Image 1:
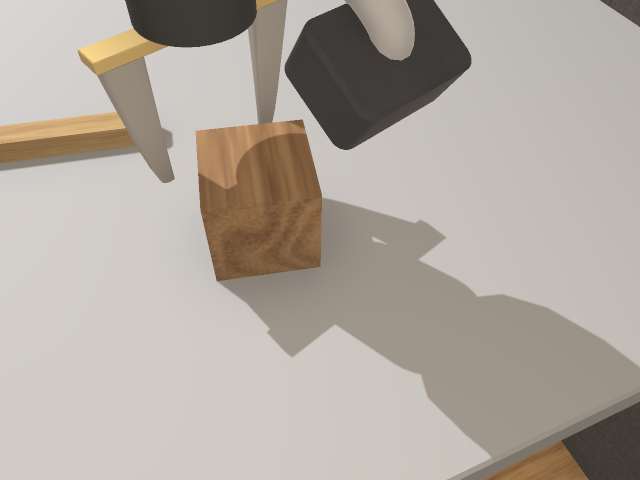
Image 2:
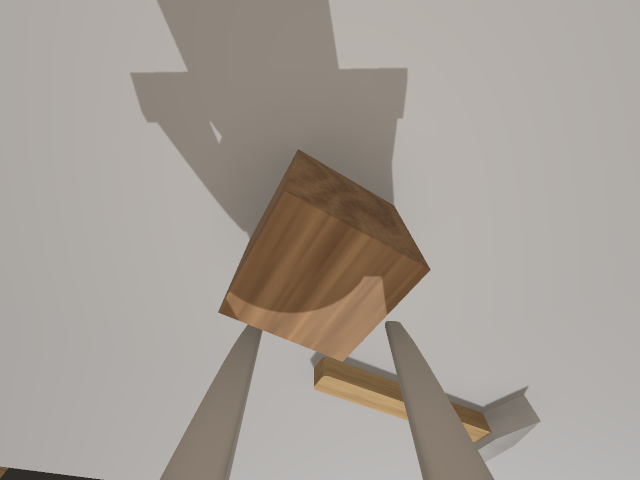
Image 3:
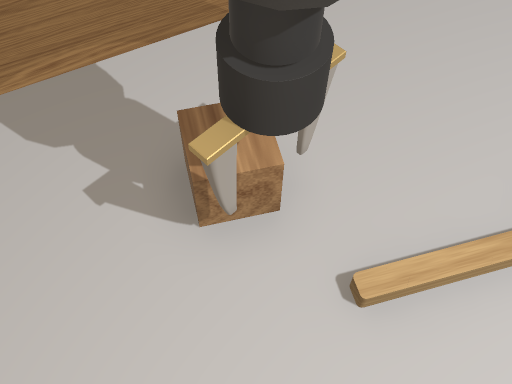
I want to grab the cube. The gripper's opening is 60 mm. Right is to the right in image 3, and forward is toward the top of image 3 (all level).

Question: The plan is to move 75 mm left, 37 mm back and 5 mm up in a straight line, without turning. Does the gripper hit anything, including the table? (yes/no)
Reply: yes
